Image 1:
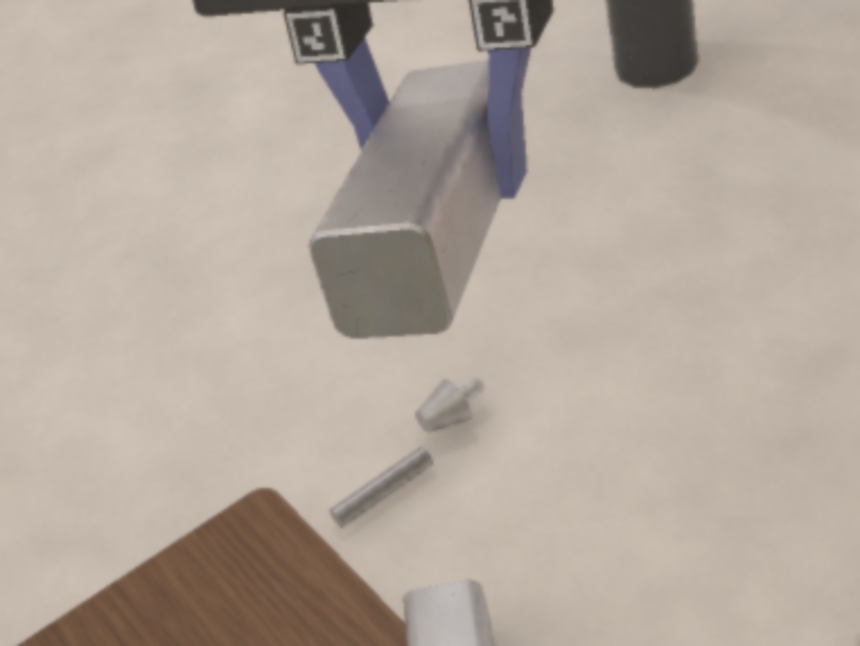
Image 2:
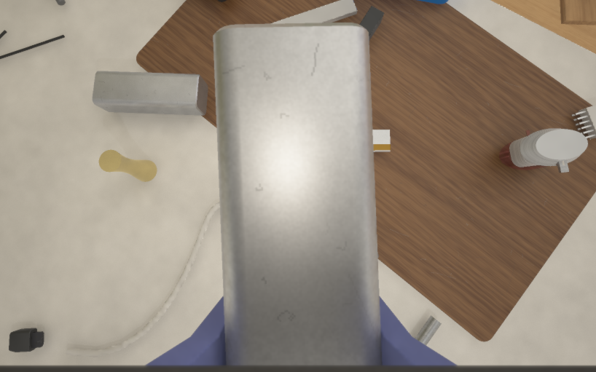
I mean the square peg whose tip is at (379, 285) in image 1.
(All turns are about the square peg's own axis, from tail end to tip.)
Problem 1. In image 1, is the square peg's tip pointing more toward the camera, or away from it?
Toward

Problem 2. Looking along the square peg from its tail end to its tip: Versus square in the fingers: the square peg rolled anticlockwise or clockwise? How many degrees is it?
3 degrees clockwise

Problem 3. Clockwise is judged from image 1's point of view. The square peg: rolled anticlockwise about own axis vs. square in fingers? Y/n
Yes
